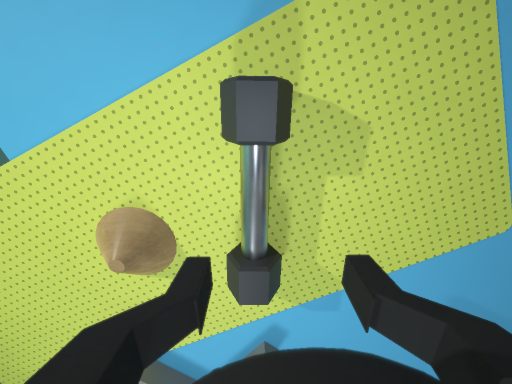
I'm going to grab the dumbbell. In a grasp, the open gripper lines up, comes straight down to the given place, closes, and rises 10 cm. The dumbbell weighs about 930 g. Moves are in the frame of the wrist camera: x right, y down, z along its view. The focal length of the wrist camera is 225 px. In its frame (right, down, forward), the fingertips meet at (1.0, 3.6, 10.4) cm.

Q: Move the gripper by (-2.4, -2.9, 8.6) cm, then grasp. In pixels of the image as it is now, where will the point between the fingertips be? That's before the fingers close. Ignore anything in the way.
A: (239, 200)

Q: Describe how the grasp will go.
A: It's held firmly, and lifts cleanly.

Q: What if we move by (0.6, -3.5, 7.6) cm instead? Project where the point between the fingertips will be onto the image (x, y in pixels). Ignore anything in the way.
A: (276, 193)
